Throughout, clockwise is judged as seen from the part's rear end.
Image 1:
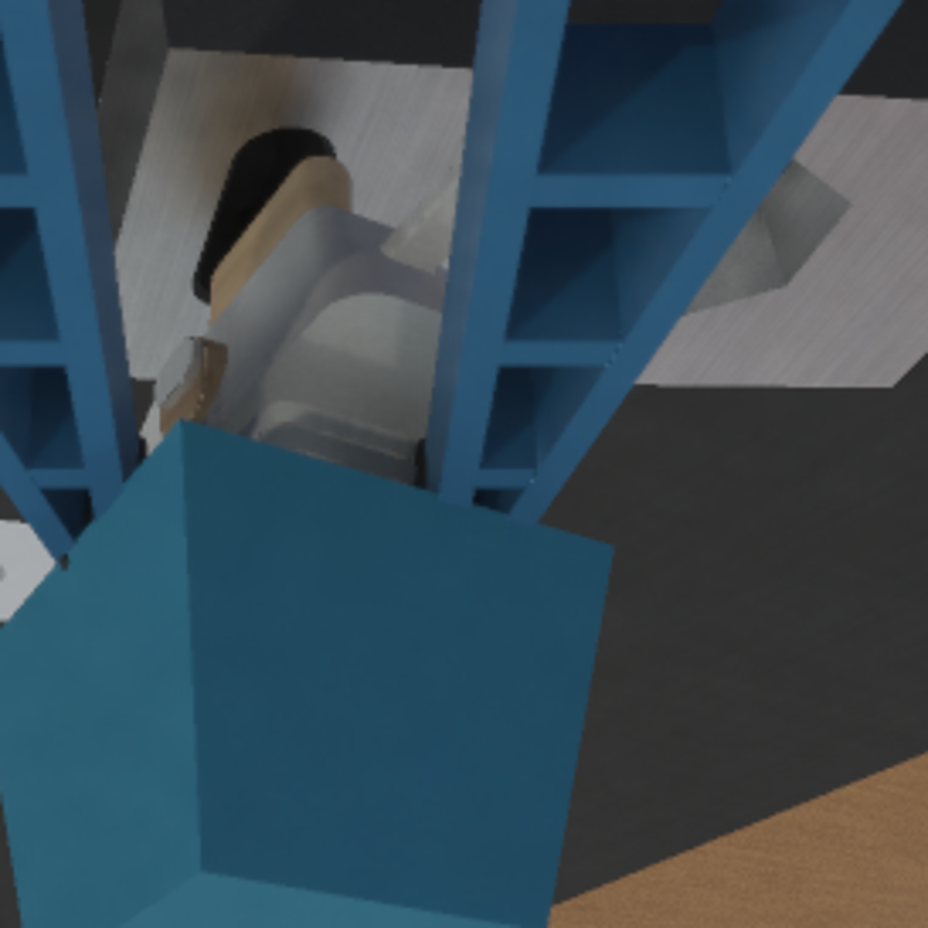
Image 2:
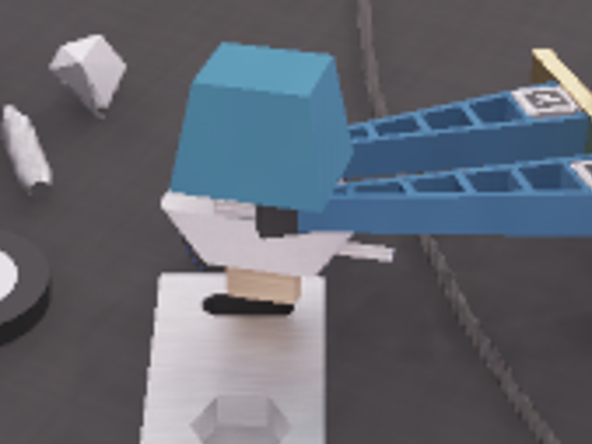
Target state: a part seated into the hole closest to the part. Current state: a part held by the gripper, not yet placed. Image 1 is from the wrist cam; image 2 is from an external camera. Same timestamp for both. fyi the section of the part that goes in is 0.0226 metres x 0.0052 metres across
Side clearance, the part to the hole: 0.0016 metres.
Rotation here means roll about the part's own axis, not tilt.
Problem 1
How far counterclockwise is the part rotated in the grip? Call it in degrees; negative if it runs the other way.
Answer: -28
